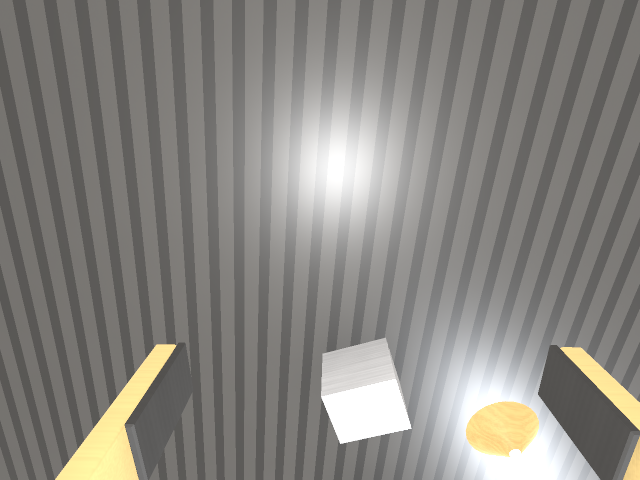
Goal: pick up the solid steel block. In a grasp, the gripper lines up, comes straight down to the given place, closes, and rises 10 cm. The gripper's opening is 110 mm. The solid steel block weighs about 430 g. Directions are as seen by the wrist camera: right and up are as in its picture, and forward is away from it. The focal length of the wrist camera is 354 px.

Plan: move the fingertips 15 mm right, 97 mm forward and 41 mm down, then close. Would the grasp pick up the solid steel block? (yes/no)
yes

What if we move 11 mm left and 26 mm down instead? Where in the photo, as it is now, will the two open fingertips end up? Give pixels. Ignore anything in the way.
(156, 449) and (507, 455)

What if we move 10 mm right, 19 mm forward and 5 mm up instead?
(234, 334) and (536, 336)

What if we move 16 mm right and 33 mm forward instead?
(258, 338) and (531, 339)

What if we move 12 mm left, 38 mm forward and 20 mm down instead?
(193, 380) and (455, 383)
